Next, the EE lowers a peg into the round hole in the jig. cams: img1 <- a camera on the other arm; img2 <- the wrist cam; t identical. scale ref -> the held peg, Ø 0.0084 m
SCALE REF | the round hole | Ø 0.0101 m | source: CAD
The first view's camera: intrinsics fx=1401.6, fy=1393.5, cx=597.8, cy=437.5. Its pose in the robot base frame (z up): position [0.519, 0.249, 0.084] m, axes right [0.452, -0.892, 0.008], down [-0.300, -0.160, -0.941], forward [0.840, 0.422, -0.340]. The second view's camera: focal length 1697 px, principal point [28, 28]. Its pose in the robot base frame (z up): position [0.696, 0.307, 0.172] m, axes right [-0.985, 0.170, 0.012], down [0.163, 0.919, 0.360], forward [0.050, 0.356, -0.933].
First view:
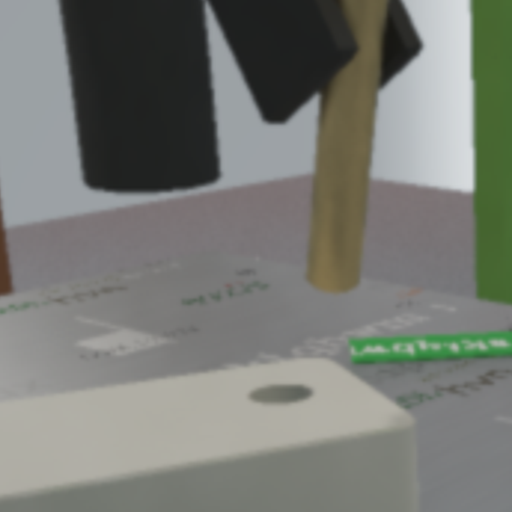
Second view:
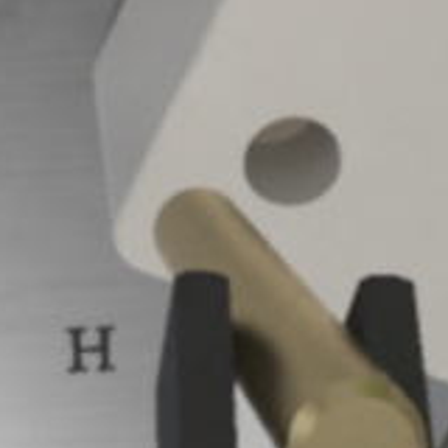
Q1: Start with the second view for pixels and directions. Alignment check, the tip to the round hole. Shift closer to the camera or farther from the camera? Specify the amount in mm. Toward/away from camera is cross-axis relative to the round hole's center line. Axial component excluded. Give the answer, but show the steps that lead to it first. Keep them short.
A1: The second view: tip at [196, 229], round hole at [292, 162]
The first view: tip at [332, 284], round hole at [281, 393]
Let g be the gap along the axis, d the offset away from the second view's camera, and s the offset to the right in the second view
s ≈ -10.7 mm
In the second view it looks 3.0 mm out along the axis: 0.46 g + 0.89 d + 0.06 s = 3.0
In the first view it looks 16.8 mm out along the axis: 0.95 g + 0.16 d - 0.26 s = 16.8
Solving: g = 15.4 mm, d = -3.9 mm
So: 3.9 mm farther
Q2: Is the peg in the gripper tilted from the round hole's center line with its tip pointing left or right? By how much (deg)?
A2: 7 degrees left
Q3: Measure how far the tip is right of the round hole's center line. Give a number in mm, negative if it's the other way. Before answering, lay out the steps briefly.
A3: Tip at [196, 229], round hole at [292, 162]
Gap along the axis ≈ 15.4 mm
Pushed straight in, it lands at [180, 157]
Its miss has a component of 106.2 px left
Scale that way ≈ 9.93 px/mm
Offset = 106.2 / 9.93 = 10.7 mm
So: -10.7
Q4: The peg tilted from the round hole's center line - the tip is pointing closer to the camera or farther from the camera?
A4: Farther
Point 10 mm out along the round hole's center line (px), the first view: [276, 331]
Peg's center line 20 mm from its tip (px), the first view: [342, 164]
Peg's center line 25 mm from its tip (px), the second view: [250, 303]
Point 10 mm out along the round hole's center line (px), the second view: [309, 207]
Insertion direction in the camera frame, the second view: [-0.01, -0.36, 0.93]
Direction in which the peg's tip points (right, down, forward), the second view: [-0.07, -0.11, 0.99]
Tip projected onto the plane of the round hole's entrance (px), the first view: [337, 377]
